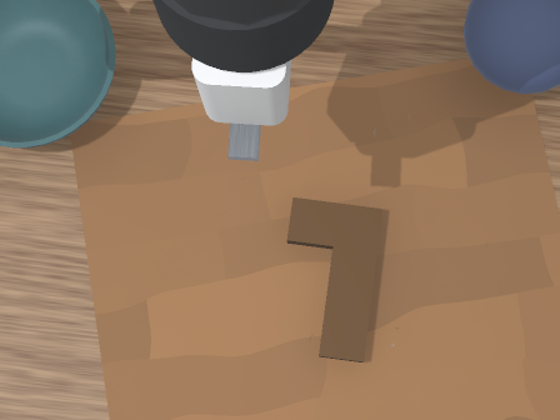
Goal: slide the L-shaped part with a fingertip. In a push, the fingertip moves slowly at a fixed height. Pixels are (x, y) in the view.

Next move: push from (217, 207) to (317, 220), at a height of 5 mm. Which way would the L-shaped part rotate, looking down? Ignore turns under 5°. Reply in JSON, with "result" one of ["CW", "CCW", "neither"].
{"result": "CW"}
